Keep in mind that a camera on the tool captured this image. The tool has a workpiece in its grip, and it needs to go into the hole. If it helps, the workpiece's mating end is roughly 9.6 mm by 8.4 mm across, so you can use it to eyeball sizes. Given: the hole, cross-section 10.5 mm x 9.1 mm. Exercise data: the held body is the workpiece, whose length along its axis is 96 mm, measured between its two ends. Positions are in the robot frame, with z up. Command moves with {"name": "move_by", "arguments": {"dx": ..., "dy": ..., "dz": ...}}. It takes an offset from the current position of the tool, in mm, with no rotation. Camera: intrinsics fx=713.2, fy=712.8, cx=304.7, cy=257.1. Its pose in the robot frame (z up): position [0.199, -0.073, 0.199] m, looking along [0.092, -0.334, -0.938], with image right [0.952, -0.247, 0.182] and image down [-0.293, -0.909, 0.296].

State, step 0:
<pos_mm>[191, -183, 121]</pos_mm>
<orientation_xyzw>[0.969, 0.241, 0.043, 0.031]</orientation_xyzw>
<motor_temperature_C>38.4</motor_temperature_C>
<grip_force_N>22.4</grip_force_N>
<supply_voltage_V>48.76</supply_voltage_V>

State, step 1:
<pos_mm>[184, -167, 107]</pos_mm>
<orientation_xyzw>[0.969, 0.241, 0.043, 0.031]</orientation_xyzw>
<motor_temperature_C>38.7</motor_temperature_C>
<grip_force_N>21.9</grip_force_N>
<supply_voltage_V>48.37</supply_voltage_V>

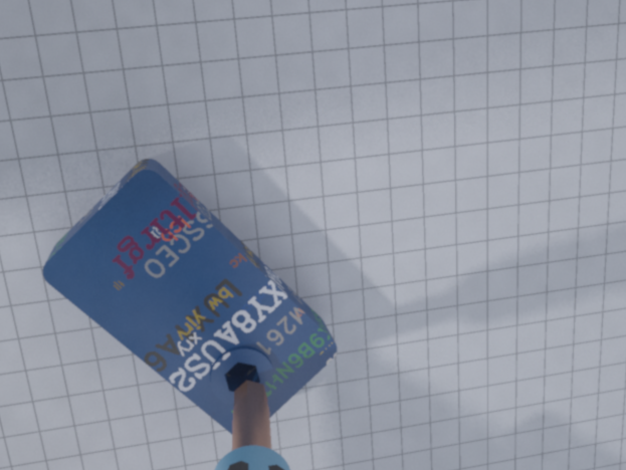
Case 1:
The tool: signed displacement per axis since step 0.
[-7, 16, -14]
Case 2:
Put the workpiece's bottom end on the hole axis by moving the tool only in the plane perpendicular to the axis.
{"name": "move_by", "arguments": {"dx": -1, "dy": 5, "dz": 0}}
